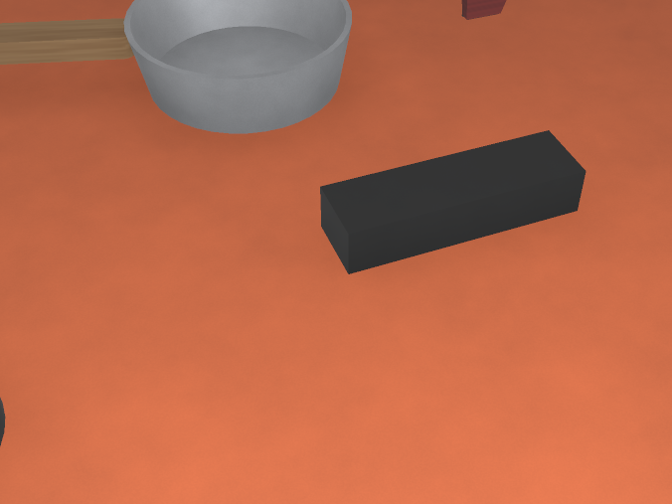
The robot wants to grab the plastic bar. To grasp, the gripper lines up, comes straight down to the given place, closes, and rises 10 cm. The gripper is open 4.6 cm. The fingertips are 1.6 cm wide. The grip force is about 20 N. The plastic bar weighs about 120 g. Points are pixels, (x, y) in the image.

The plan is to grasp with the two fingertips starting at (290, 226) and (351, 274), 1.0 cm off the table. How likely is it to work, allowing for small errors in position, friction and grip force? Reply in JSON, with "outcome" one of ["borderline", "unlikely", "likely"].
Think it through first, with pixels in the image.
Way in: clear.
The fingers overlap it by 1.7 cm from their tips.
They only catch its edge, so the first finger pushes it aside.
Answer: {"outcome": "unlikely"}
